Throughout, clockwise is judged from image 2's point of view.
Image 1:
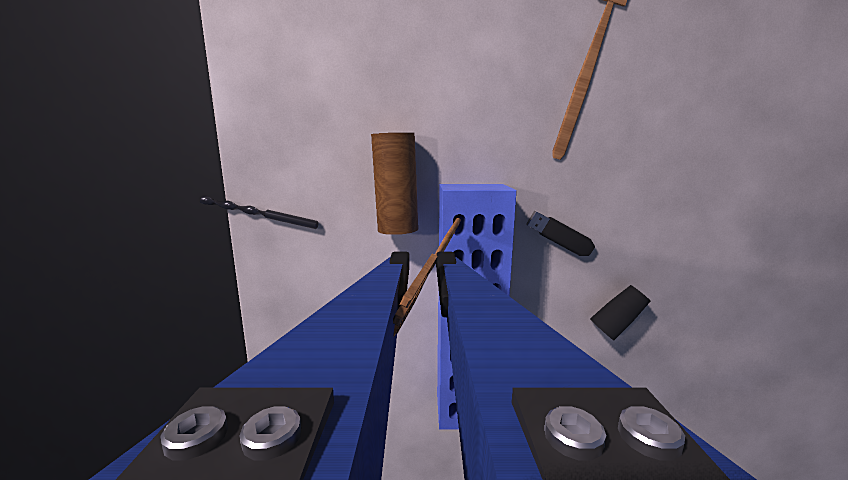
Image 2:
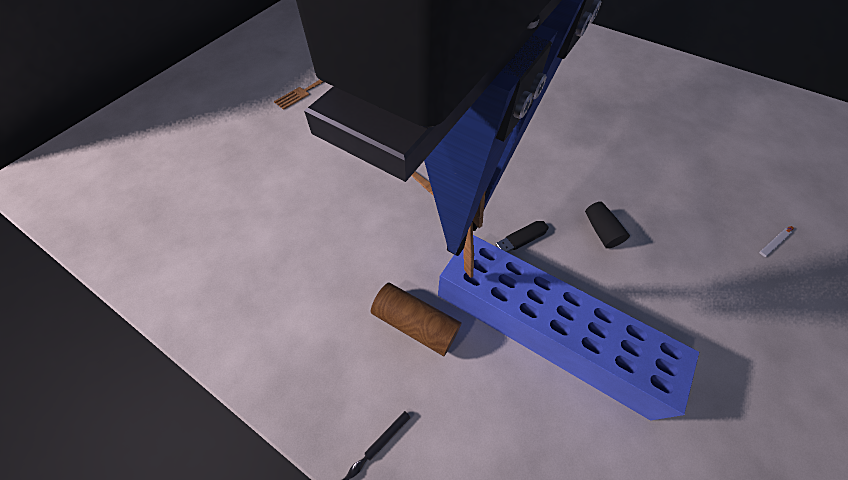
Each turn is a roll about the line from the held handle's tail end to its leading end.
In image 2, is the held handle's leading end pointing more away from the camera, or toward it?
Away
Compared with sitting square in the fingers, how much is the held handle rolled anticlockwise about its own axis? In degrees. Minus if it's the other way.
-24
